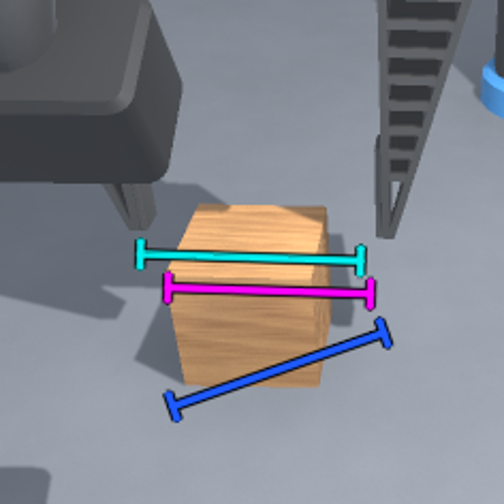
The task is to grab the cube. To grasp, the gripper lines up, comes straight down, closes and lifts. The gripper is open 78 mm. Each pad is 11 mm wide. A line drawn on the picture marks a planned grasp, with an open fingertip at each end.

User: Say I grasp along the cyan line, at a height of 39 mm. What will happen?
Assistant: It's held firmly, and lifts cleanly.
